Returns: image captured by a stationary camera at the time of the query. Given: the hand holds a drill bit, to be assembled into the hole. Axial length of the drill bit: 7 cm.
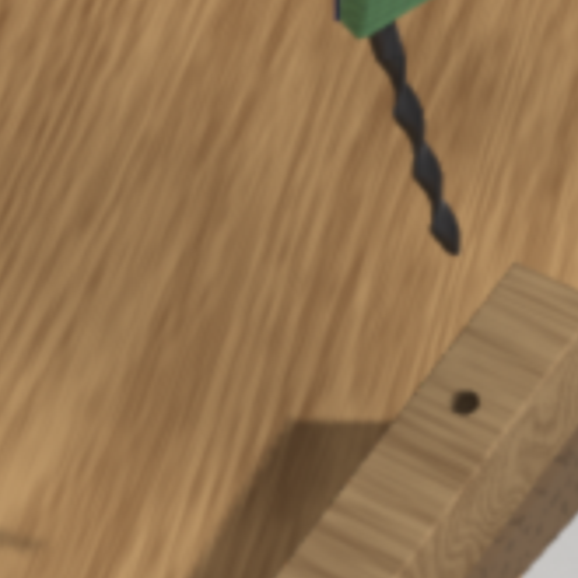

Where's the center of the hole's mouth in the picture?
(464, 402)
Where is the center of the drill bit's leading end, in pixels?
(450, 248)
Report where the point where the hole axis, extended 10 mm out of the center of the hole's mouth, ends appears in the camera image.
(461, 367)
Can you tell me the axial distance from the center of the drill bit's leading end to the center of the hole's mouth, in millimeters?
42.5 mm
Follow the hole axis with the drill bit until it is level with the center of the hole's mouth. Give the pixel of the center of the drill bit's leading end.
(464, 407)
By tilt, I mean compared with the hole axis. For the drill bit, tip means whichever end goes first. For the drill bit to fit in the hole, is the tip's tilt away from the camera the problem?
No
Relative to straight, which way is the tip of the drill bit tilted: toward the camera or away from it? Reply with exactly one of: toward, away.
toward
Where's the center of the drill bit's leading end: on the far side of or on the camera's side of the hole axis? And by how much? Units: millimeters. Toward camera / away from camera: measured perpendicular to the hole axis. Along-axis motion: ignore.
camera's side, 1.1 mm
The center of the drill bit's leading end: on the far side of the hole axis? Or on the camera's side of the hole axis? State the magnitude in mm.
camera's side, 1.1 mm
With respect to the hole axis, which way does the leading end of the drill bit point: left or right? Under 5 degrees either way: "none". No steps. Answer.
right
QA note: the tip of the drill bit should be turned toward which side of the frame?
Left
